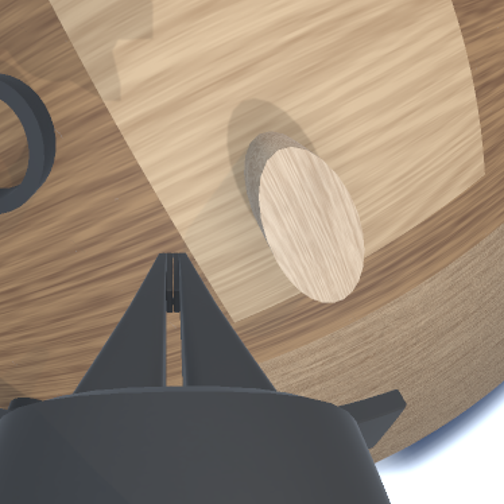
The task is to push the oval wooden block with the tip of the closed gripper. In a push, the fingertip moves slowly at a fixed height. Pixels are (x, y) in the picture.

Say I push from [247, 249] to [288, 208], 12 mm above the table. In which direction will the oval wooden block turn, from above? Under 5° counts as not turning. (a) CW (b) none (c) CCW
a
